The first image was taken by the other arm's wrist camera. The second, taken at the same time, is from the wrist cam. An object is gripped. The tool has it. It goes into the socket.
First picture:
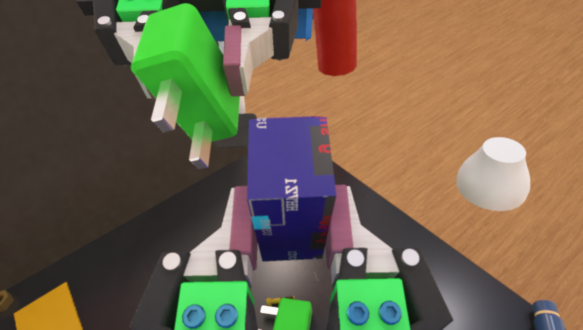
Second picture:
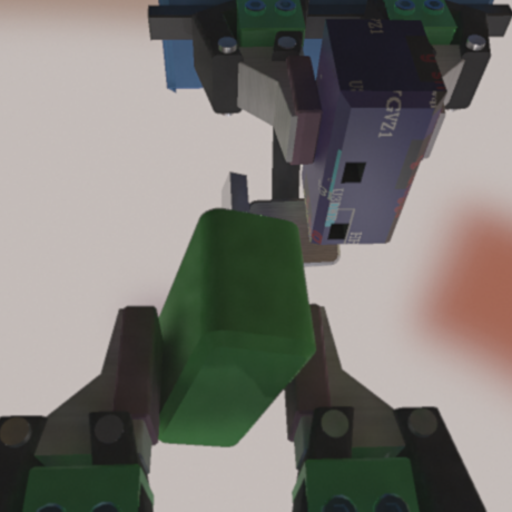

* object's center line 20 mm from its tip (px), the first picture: (189, 103)
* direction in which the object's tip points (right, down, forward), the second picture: [-0.06, -0.77, 0.64]
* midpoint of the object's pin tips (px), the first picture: (181, 146)
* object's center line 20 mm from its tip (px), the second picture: (221, 282)
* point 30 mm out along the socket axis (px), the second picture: (364, 312)
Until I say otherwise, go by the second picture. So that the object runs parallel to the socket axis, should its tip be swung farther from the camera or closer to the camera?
closer
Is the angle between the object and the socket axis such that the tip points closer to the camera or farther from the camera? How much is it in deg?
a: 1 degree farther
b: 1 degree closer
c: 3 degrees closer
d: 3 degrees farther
d
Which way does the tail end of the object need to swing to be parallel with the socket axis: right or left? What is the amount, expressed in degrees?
1 degree left
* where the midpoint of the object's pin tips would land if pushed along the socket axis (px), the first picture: (180, 153)
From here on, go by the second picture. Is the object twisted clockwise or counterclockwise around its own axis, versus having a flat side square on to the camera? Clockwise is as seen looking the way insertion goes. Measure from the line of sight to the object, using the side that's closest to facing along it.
clockwise
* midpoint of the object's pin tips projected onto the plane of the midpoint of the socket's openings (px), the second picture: (219, 205)
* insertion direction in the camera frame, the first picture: [0.05, 0.84, -0.53]
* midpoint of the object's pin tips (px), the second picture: (219, 213)
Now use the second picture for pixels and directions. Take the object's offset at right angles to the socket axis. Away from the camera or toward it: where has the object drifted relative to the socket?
Toward it
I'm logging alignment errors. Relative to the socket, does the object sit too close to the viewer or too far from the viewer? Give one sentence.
It sits too close to the viewer.
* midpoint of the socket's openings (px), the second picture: (345, 204)
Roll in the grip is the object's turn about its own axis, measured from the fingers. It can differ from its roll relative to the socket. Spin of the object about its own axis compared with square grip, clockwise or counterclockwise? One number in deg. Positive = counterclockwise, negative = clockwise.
-17
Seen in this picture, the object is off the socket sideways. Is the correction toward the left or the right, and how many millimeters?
Toward the right, 30.1 mm
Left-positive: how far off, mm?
30.1 mm
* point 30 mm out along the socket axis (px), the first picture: (272, 83)
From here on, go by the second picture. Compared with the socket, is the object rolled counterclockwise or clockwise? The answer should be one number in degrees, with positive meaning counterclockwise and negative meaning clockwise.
-17
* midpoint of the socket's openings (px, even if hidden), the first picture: (273, 149)
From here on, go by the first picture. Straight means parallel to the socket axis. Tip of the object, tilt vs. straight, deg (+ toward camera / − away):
3°
